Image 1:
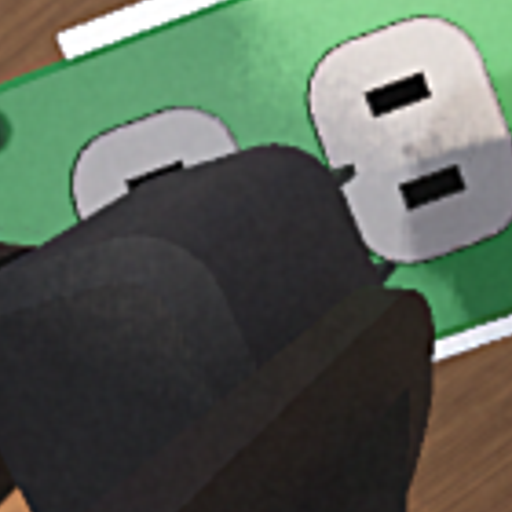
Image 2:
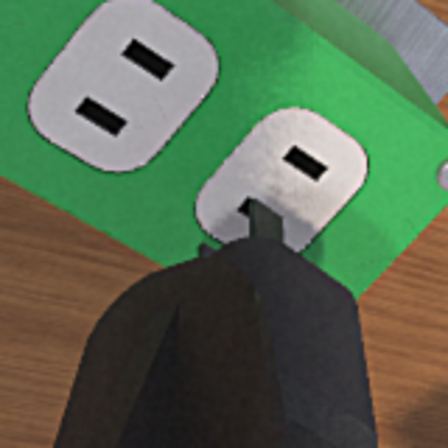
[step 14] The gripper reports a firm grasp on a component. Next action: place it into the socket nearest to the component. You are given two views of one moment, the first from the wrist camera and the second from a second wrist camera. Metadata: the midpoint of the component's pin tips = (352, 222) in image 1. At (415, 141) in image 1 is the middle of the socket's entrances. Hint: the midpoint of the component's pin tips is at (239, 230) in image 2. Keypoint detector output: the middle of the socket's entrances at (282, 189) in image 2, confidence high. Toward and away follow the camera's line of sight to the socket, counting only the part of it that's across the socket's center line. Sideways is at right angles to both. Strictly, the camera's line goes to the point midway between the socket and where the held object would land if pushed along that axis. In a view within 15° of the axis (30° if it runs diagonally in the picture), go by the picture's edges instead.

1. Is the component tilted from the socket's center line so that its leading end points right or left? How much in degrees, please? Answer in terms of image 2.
Right, 8.9°
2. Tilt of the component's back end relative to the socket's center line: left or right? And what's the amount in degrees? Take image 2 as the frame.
Left, 8.9°
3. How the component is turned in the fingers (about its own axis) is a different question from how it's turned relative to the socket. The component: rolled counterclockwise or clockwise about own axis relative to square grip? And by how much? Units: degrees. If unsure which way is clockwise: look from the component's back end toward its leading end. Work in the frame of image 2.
Counterclockwise, 23.6°
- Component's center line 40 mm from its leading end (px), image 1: (162, 399)
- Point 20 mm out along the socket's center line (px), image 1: (344, 170)
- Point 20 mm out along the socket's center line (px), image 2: (305, 257)
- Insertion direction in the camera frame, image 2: [-0.17, -0.40, 0.90]
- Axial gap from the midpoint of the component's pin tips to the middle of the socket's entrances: 9.9 mm
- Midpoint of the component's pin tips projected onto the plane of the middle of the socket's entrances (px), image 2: (231, 197)
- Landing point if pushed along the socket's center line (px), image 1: (387, 204)
